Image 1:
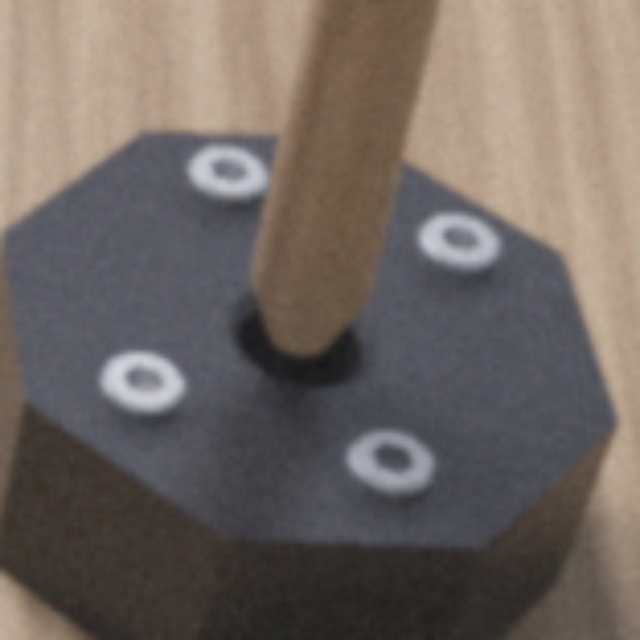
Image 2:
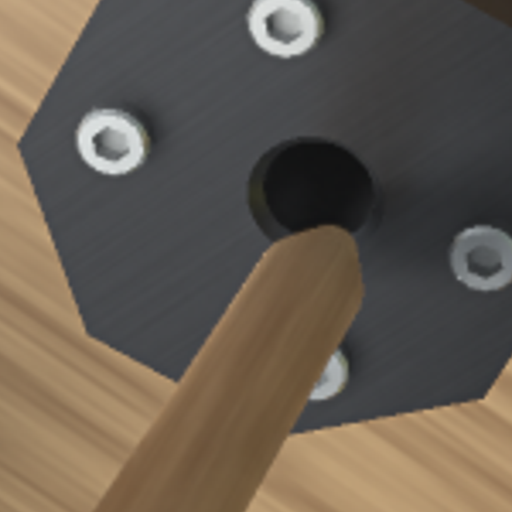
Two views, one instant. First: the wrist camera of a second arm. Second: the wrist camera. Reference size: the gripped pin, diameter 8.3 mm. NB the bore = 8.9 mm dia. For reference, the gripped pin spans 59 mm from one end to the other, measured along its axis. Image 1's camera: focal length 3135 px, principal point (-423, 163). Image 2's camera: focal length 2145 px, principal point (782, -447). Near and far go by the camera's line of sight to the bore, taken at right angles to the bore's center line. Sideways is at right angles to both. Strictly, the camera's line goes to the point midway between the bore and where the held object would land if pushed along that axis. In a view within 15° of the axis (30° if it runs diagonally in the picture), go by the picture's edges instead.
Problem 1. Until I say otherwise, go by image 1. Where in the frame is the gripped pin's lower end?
(298, 336)

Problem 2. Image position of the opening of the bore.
(304, 334)

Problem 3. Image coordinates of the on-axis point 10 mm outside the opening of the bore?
(332, 233)

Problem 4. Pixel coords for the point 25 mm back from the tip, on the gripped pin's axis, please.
(364, 47)

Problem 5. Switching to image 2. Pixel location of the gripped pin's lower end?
(331, 249)

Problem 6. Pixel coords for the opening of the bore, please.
(315, 198)

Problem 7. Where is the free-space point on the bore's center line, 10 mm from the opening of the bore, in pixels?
(281, 272)

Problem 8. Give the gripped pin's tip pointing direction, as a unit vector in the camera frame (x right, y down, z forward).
[0.12, -0.22, 0.97]

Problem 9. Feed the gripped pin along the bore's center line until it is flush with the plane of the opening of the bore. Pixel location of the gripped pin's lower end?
(339, 229)

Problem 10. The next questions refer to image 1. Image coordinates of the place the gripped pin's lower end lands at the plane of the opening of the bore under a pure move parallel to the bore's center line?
(291, 362)

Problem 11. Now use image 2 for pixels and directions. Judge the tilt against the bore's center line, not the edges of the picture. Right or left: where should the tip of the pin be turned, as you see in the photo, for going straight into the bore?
left

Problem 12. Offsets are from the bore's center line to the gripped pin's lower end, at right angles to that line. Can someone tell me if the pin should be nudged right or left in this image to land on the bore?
It should be nudged left.

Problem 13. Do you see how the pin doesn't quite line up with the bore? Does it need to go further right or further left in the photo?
It needs to go further left.

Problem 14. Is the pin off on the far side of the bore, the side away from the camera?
Yes
